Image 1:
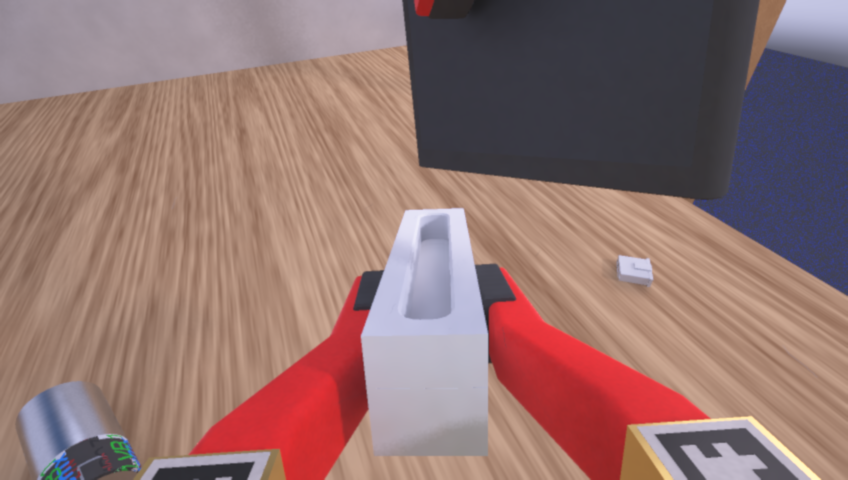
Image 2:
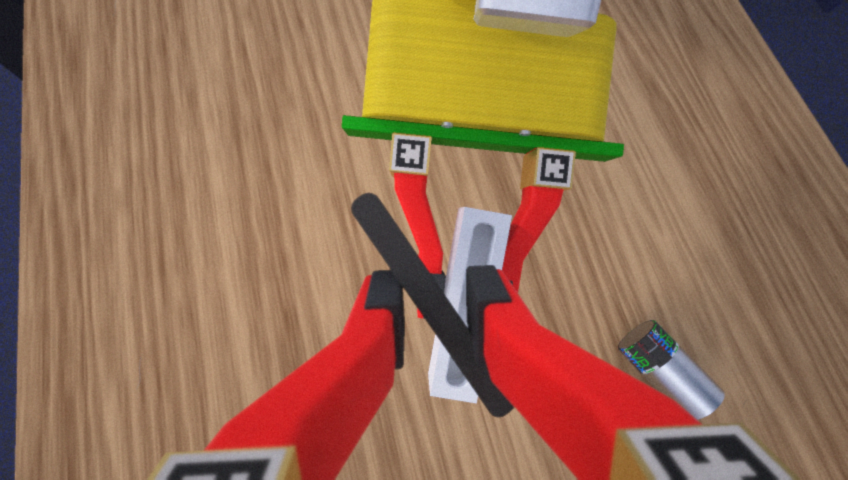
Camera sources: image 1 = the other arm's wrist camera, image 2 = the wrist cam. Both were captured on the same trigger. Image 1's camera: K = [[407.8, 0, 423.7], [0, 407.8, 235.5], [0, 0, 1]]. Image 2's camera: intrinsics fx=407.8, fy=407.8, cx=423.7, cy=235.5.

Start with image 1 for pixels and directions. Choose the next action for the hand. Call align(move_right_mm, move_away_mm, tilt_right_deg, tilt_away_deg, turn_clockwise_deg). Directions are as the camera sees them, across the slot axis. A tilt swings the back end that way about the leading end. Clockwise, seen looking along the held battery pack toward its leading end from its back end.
align(-23.7, 7.1, 2, 3, 44)
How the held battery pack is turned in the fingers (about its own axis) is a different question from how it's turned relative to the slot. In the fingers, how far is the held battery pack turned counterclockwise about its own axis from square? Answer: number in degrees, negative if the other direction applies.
31.7
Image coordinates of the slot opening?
(431, 248)
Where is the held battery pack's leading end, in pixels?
(532, 175)
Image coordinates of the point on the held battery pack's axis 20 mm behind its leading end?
(532, 76)
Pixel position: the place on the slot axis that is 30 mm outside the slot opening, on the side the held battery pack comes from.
(425, 127)
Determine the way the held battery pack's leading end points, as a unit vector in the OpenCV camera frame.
[0.10, 0.93, 0.35]
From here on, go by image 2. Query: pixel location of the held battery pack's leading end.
(421, 284)
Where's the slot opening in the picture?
(470, 306)
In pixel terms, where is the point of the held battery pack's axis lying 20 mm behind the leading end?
(426, 292)
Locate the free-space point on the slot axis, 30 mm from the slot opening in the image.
(482, 325)
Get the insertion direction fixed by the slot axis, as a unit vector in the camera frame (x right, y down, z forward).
[-0.03, -0.05, 1.00]
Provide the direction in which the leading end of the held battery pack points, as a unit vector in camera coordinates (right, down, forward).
[-0.08, -0.01, 1.00]
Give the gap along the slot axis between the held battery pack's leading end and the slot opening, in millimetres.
19 mm
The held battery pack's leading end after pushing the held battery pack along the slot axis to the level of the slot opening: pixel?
(420, 276)
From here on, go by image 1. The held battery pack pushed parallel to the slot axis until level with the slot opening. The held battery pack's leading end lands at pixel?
(529, 258)
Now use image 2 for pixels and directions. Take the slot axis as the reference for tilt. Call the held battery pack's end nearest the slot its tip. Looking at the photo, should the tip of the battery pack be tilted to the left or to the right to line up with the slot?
To the right.
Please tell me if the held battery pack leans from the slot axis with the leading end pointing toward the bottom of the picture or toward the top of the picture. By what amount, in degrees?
Down, 2.3°
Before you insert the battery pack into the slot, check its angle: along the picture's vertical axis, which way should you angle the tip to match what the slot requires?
Up
